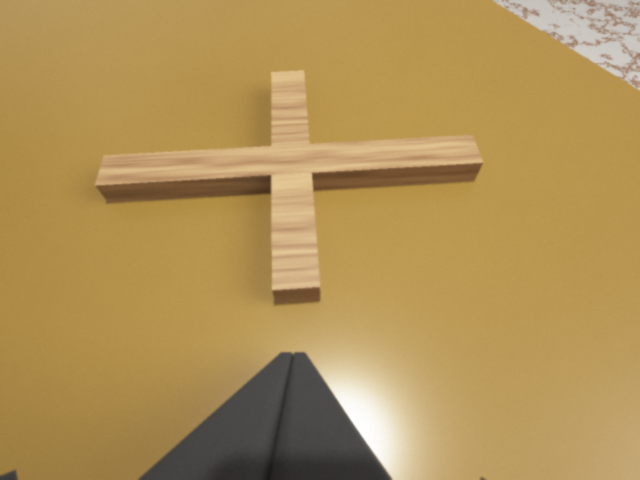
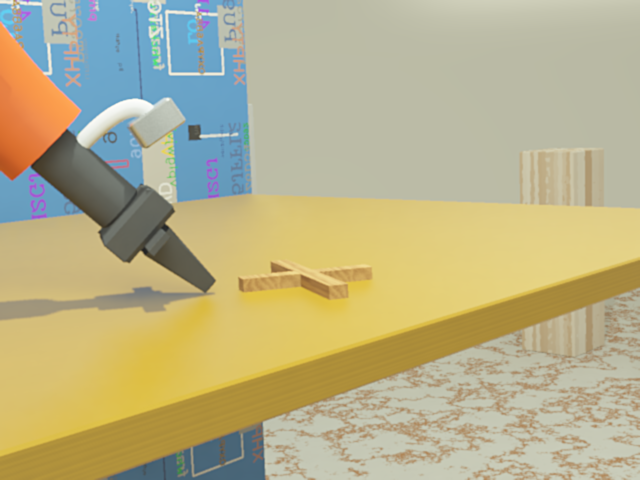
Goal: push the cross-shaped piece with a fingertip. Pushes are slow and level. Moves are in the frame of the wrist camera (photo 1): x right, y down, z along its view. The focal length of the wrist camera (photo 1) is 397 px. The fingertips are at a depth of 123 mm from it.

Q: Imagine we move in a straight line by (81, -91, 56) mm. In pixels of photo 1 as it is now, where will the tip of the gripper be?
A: (481, 128)

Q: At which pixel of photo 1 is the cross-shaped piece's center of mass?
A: (292, 168)

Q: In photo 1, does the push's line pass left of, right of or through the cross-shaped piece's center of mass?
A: Right of it

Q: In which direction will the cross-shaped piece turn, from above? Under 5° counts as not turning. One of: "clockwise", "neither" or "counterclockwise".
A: counterclockwise
